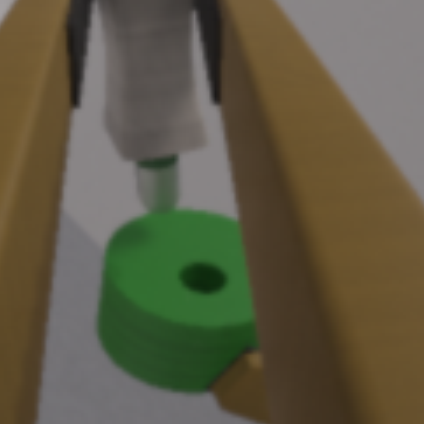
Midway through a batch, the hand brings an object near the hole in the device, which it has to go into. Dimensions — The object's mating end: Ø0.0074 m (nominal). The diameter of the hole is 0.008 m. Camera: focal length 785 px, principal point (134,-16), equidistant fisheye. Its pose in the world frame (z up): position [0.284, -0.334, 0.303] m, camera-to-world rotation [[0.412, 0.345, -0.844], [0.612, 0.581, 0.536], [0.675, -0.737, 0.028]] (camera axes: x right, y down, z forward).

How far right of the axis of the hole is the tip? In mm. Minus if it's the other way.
-9.0

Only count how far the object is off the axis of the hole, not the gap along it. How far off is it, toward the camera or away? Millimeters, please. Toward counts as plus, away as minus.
-8.1 mm

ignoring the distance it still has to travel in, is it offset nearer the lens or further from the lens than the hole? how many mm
further from the lens, 8.1 mm

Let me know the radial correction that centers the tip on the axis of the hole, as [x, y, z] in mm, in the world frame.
[11.8, 2.3, 2.0]

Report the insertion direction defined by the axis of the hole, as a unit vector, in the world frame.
[0.00, 0.65, -0.76]

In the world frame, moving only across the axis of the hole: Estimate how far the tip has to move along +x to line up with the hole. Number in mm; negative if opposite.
11.8

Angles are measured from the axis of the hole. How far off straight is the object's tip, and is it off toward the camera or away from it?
2.8°, toward the camera

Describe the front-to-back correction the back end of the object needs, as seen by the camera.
Leaning toward the camera
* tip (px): (160,206)
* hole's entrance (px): (203,276)
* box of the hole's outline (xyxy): [179, 261, 226, 292]
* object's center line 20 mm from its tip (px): (151,98)
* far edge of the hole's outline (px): (205,262)
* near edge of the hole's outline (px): (200,292)
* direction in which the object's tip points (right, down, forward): [0.09, 0.96, 0.25]

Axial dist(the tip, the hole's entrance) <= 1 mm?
no
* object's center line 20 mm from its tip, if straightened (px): (177,103)
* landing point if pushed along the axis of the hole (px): (155,238)
